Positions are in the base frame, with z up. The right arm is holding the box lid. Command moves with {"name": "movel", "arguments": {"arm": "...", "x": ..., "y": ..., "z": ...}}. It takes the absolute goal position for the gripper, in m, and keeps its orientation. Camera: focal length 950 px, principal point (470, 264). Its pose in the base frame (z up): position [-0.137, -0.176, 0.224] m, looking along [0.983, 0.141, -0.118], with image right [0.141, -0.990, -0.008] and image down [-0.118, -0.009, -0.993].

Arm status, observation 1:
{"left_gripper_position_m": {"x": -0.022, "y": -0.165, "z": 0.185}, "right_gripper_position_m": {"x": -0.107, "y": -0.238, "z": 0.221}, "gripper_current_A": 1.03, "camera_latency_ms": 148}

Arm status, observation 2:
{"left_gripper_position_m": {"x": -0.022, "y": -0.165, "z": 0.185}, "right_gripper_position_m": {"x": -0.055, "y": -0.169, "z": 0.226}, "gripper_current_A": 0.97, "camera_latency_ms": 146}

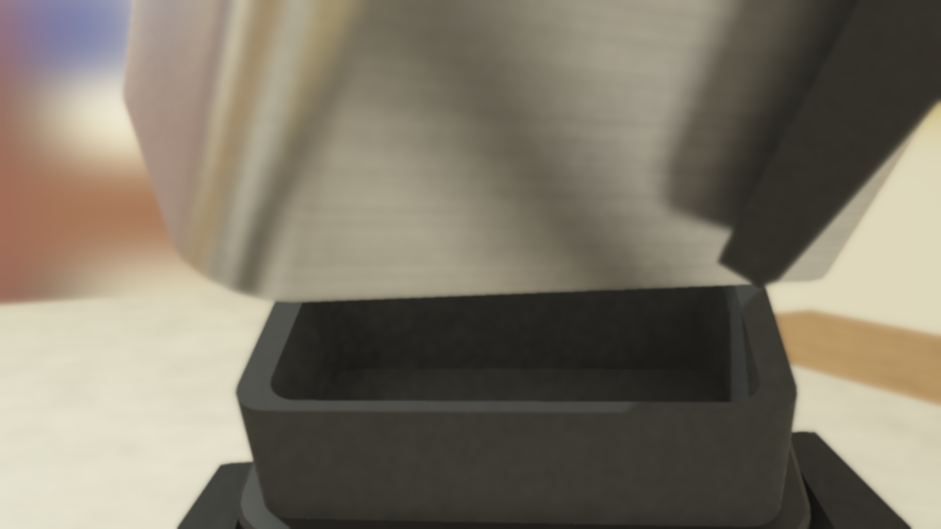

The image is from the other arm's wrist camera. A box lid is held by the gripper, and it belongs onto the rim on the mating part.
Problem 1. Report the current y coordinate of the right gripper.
-0.169 m
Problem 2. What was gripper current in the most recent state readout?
0.97 A
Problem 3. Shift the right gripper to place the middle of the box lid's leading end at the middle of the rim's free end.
{"name": "movel", "arguments": {"arm": "right", "x": -0.037, "y": -0.168, "z": 0.209}}
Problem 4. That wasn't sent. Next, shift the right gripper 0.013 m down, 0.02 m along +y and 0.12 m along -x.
{"name": "movel", "arguments": {"arm": "right", "x": -0.175, "y": -0.149, "z": 0.213}}
